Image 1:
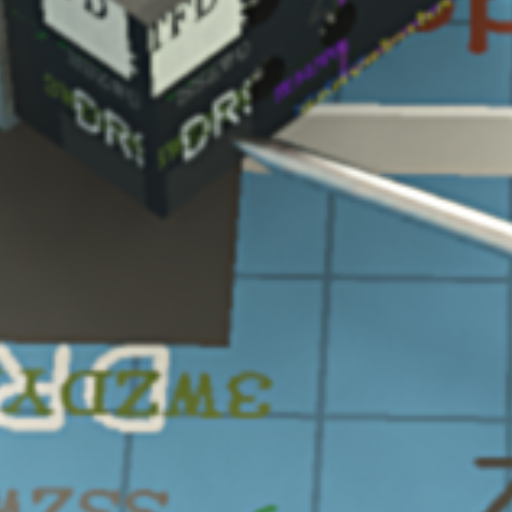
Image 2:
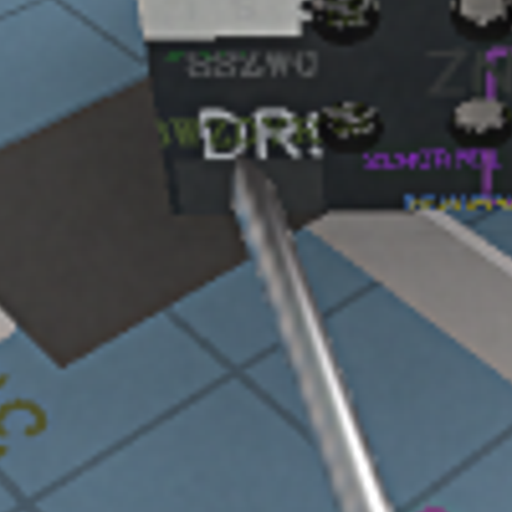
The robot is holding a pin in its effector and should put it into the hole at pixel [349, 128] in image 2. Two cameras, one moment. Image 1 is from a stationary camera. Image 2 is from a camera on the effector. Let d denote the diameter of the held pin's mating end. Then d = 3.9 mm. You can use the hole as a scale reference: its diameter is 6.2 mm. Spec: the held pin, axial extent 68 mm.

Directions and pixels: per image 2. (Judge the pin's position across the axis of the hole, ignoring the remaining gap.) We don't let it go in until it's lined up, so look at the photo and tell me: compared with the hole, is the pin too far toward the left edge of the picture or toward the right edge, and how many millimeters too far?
Toward the left edge, 10 mm

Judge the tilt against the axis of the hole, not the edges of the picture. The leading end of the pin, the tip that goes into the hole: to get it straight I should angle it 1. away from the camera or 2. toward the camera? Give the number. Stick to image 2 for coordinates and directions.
2

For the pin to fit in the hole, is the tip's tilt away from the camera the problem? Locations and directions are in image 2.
Yes

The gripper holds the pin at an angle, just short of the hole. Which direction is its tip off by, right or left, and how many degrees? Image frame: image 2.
Left, 16 degrees
